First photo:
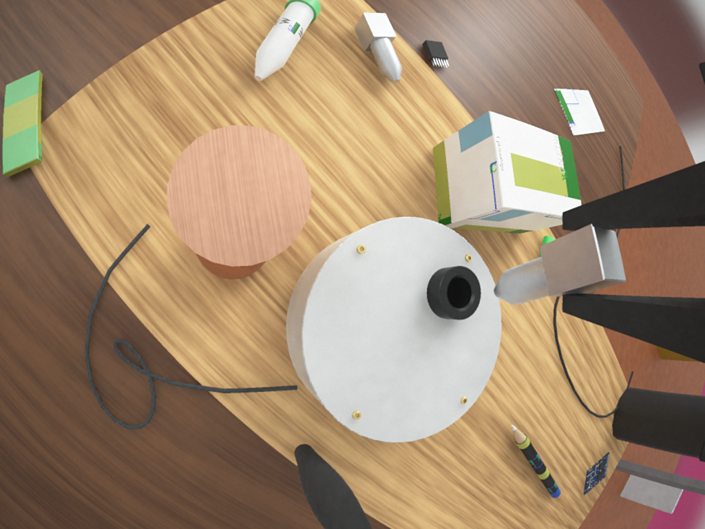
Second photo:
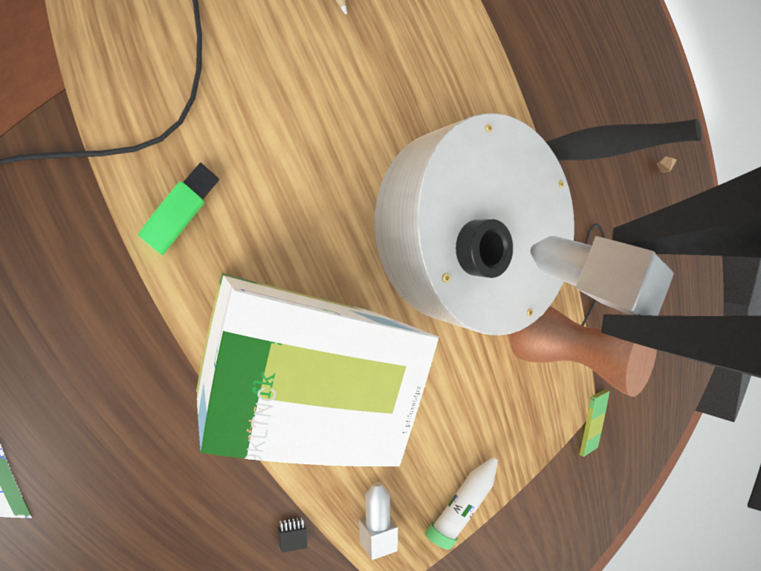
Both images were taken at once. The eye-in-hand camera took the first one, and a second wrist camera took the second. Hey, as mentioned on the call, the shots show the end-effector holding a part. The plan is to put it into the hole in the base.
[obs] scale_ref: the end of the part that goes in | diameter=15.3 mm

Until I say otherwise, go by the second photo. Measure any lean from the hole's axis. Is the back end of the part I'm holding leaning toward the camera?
Yes.

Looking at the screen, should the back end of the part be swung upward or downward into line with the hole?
upward

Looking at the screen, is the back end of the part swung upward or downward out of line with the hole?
downward

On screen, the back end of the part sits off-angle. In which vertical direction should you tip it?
Up

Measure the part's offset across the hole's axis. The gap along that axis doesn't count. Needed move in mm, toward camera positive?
-1 mm

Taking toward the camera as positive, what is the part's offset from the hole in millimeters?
1 mm
